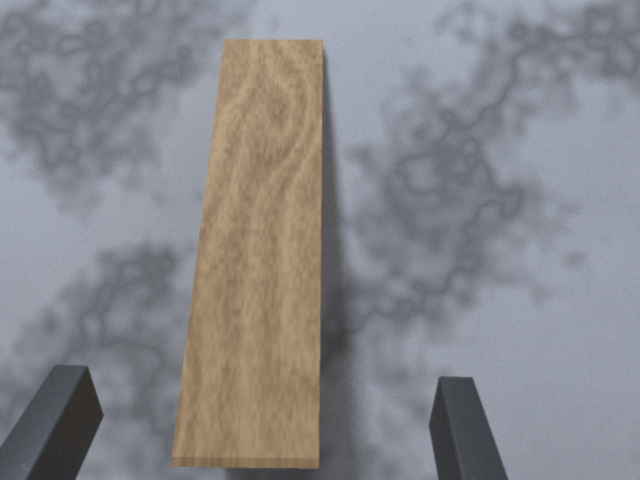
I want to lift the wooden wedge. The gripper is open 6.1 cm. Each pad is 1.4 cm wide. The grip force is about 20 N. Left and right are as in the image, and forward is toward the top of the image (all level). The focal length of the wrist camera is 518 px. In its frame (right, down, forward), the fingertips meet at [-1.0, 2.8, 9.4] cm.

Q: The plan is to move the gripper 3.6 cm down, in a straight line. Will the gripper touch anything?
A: No.
